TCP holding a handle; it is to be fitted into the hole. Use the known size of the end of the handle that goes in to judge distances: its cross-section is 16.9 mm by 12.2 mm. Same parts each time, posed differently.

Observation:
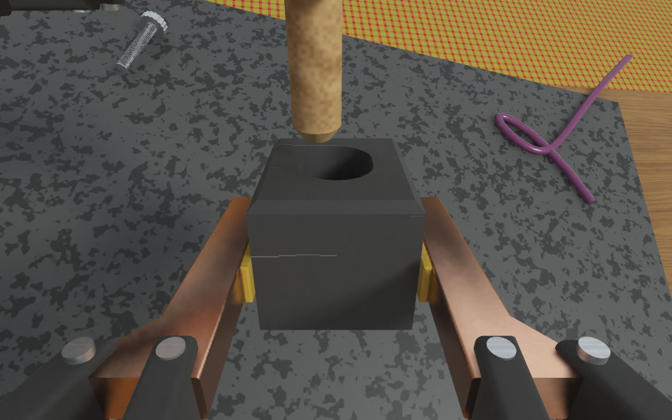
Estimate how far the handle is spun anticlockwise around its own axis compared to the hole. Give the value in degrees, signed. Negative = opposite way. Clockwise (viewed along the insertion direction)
1
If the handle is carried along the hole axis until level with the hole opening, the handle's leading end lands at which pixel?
(318, 161)
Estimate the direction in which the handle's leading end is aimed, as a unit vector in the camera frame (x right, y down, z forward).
[0.00, 0.81, 0.59]

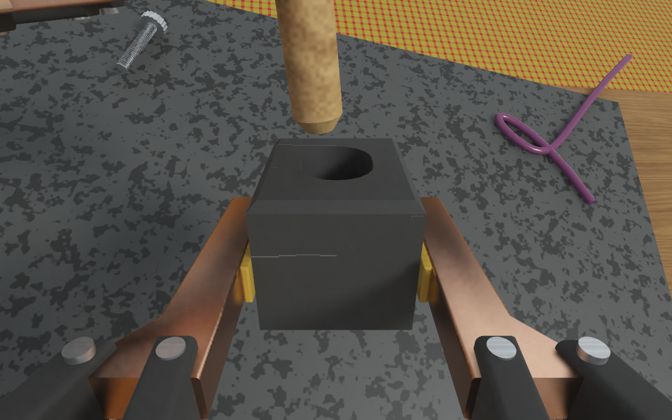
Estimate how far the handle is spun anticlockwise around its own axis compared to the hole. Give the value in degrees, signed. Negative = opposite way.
0
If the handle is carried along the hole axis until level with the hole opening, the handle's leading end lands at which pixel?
(320, 164)
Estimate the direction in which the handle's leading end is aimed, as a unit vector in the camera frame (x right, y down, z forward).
[0.09, 0.85, 0.51]

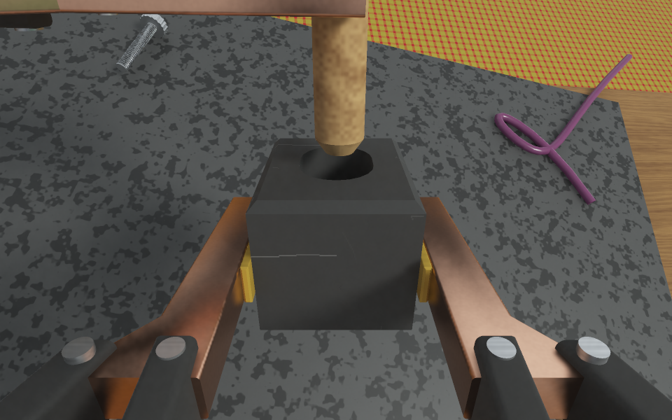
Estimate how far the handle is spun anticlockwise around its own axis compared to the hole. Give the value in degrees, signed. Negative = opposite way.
0
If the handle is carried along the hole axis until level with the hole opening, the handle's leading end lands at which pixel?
(339, 165)
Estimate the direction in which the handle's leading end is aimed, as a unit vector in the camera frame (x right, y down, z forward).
[0.00, 0.88, 0.48]

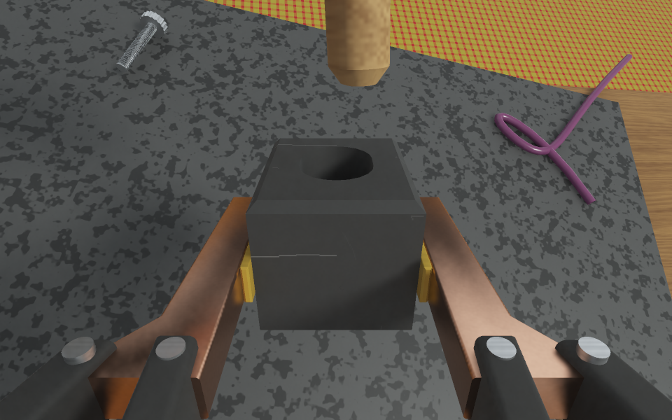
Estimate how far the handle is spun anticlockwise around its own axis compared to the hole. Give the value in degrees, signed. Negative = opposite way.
26
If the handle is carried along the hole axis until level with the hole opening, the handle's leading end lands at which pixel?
(356, 164)
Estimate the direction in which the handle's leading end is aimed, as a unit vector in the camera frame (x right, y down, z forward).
[0.05, 0.89, 0.44]

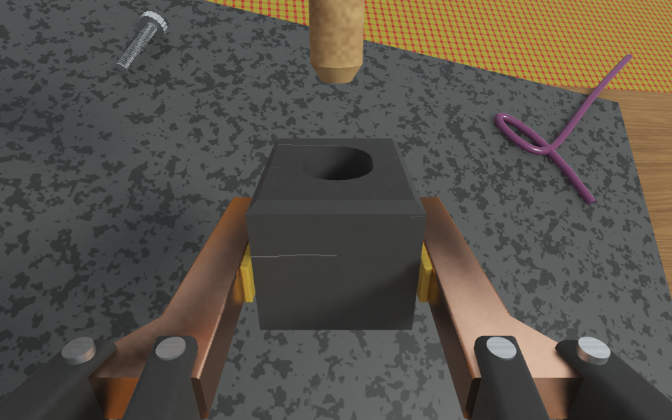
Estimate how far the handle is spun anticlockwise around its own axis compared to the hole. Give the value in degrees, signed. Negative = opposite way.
0
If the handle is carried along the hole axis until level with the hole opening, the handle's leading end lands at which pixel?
(336, 161)
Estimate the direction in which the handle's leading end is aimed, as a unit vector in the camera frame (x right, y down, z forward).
[0.00, 0.88, 0.48]

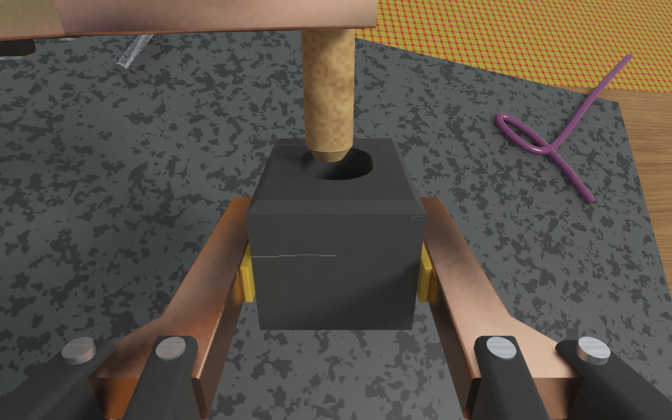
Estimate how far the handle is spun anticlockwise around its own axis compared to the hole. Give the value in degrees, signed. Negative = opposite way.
0
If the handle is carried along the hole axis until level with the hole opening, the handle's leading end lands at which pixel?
(329, 161)
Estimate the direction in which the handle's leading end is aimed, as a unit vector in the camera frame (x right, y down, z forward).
[0.00, 0.88, 0.48]

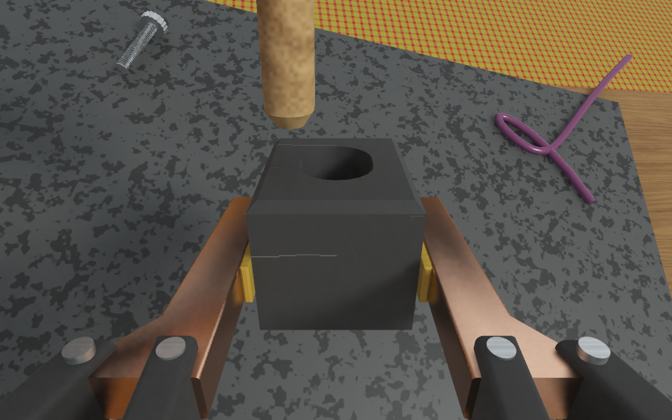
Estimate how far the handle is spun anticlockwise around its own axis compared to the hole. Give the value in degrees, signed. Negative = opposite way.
0
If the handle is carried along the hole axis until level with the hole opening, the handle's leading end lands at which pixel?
(293, 162)
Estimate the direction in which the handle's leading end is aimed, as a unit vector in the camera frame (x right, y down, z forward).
[-0.02, 0.86, 0.51]
